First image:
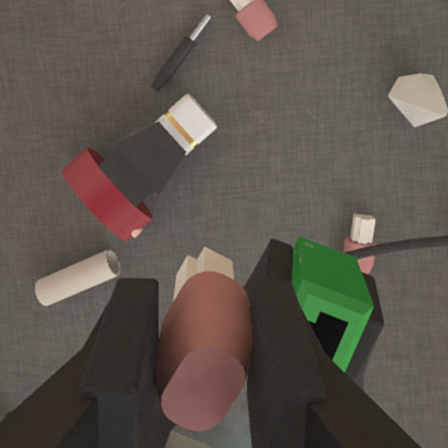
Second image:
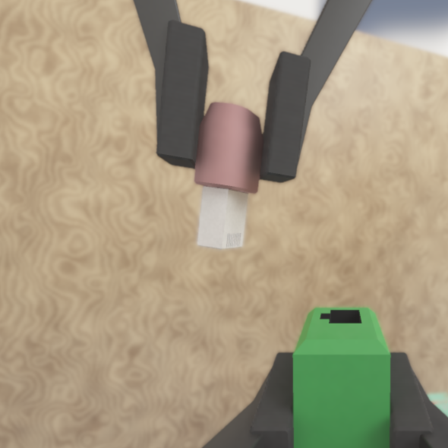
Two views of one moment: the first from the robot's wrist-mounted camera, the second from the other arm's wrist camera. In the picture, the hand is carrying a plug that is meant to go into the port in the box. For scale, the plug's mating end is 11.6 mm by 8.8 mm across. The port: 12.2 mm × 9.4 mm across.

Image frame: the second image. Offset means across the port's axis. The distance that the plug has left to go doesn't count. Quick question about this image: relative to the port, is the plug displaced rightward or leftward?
It's displaced leftward.
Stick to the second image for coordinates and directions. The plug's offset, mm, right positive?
-30.0 mm
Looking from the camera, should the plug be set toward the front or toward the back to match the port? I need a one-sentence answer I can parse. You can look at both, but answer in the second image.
It should be set toward the front.
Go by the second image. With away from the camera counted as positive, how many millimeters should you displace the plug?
-16.7 mm
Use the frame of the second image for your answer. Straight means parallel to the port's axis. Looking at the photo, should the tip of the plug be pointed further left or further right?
It should be pointed further right.
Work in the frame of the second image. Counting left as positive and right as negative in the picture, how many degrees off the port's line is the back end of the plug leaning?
-8°
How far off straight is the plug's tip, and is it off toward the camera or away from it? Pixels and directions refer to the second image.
2°, away from the camera
